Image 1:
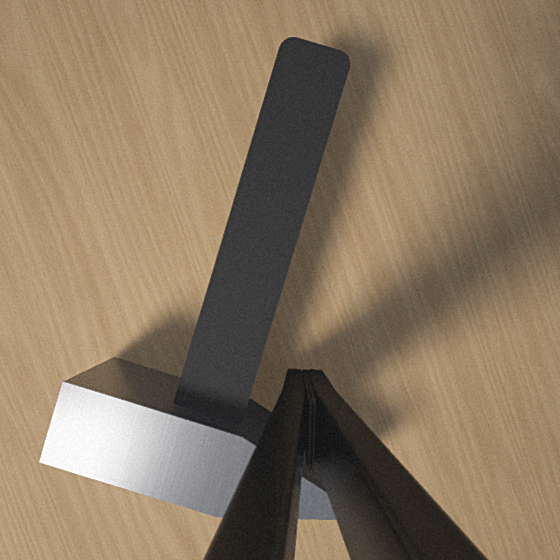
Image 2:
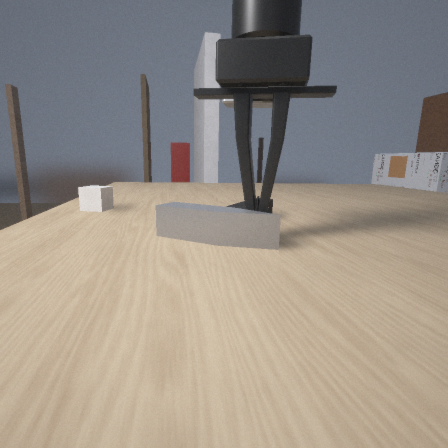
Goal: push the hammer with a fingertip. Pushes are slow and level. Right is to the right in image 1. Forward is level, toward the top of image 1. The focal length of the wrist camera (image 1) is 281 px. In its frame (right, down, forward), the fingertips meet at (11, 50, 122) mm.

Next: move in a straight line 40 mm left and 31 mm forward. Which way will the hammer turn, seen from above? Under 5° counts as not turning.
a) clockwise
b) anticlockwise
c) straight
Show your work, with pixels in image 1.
The push goes from (304, 395) to (212, 324).
In image 1, it goes mostly left.
The center of mass is at (197, 421). Projected to the push's height, it's at (202, 412).
The push's line passes above the center of mass.
Pushing left, above the center of mass, turns it counterclockwise.
Answer: b
